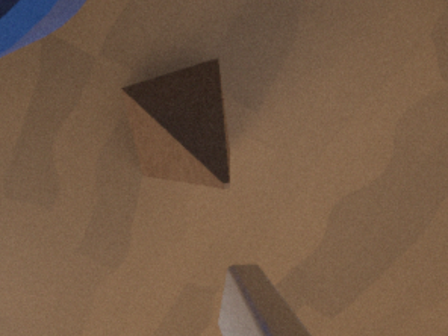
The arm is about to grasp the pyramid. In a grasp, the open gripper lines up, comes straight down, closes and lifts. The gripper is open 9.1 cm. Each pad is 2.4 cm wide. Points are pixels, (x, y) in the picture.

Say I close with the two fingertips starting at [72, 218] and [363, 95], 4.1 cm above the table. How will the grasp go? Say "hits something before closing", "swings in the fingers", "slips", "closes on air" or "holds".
holds
